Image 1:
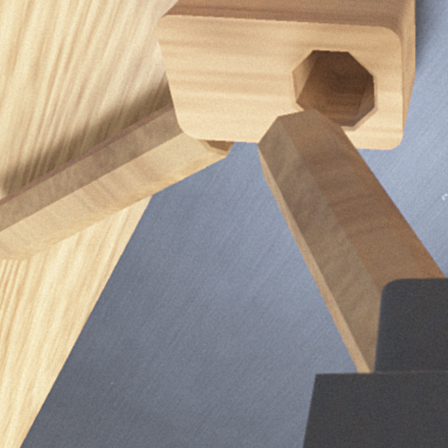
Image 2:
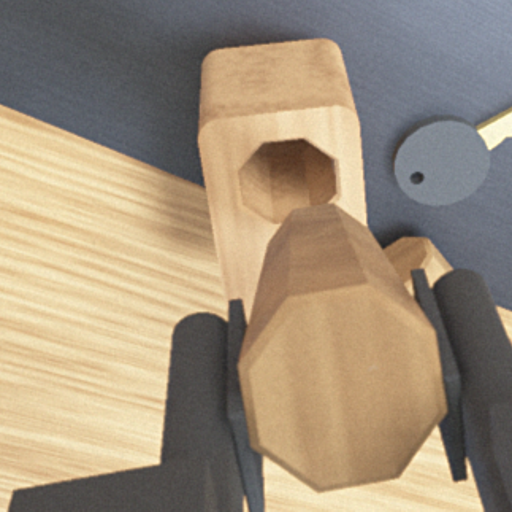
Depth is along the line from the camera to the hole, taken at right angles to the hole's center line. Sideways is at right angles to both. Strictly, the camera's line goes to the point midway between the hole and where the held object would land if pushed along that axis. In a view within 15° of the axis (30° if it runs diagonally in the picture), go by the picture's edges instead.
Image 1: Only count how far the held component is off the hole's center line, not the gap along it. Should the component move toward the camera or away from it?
toward
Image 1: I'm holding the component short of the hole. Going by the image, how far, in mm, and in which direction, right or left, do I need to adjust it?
2 mm, right
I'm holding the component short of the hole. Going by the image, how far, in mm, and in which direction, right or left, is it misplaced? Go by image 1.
2 mm, left
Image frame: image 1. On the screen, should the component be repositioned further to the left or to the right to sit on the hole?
It should be repositioned further to the right.
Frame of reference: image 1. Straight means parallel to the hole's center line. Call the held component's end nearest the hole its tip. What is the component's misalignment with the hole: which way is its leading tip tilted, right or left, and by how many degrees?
Left, 25 degrees
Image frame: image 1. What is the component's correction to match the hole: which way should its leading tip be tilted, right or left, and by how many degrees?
Right, 25 degrees
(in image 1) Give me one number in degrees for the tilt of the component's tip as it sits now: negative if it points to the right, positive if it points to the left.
+25°
